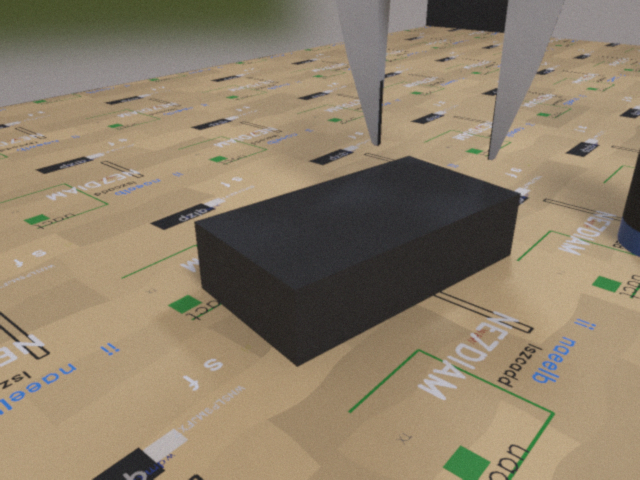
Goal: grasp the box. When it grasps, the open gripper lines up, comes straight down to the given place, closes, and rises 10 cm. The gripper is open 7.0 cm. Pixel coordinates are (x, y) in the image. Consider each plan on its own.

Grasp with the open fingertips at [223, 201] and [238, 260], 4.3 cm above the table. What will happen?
The fingers miss it, and close on air.

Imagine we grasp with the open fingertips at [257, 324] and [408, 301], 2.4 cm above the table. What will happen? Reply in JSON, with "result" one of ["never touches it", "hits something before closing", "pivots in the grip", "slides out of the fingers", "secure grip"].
{"result": "slides out of the fingers"}
